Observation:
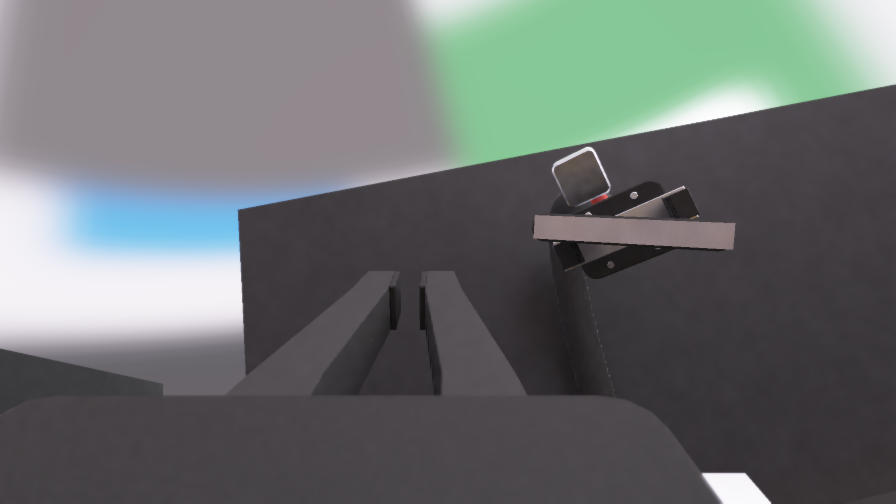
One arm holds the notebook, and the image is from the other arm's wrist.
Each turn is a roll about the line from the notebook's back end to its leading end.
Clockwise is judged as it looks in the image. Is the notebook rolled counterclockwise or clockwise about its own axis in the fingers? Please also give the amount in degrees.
27 degrees clockwise
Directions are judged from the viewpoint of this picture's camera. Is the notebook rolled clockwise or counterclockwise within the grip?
clockwise
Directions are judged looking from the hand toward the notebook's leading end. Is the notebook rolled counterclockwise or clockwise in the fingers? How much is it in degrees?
27 degrees counterclockwise
